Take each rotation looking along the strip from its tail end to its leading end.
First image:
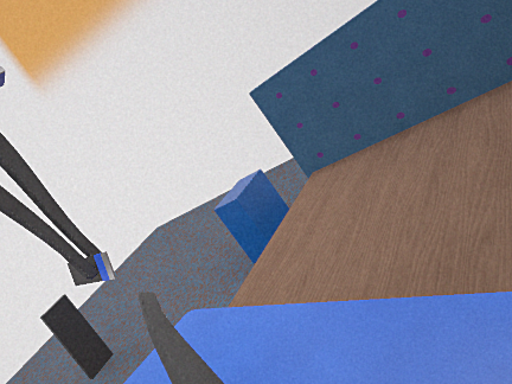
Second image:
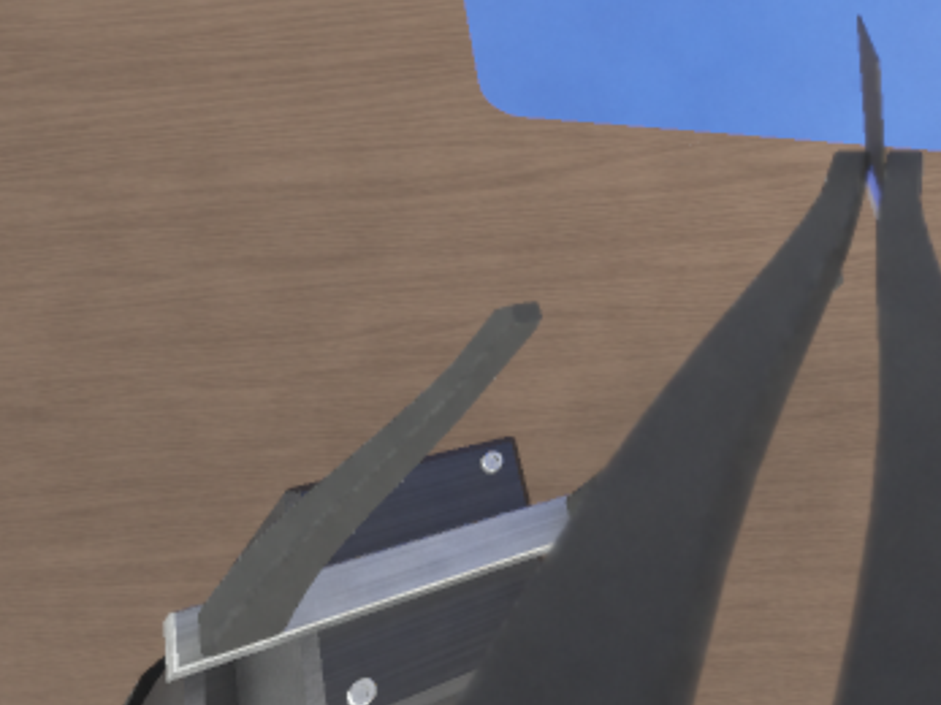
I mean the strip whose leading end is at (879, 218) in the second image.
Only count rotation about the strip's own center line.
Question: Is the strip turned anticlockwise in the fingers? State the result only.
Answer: yes
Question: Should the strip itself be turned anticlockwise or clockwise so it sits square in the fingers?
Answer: clockwise
